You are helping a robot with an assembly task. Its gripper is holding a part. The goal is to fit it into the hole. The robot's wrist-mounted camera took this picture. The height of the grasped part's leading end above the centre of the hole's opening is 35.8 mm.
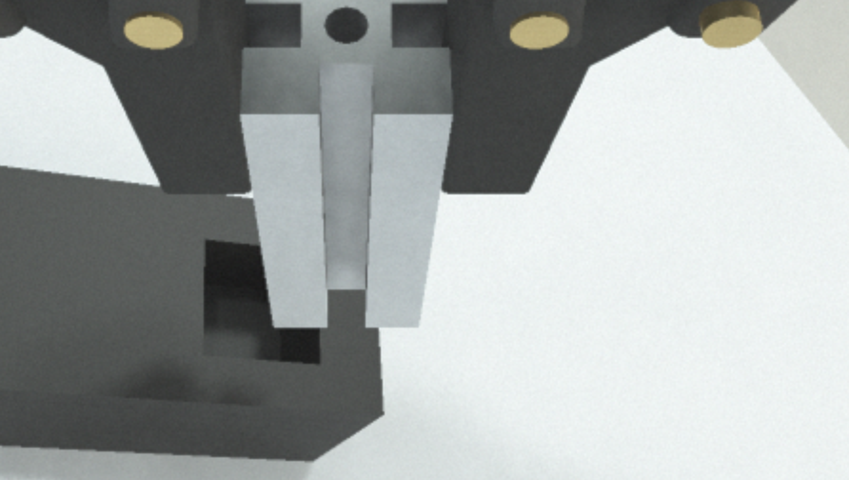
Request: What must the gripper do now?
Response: Tilt the part's back end 22 degrees to the right, pivoting on its bottom. Roll it 3 degrees anticlockwise, as seen from its back end. Shift the part 1 mm to the left and 7 mm toward the top of the picture. Then guide it straight in.

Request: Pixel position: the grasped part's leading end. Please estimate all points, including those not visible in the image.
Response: (346, 260)

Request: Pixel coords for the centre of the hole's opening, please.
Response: (262, 301)

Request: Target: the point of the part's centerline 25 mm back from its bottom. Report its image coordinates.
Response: (346, 181)

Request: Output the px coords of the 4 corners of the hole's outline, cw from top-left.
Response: (204, 239), (317, 252), (320, 364), (203, 355)

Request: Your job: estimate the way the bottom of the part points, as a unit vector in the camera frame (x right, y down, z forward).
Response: [0.00, 0.47, 0.88]

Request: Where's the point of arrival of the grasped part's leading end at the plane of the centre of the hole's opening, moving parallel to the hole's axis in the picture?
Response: (265, 339)

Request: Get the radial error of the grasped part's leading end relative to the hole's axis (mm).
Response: 7
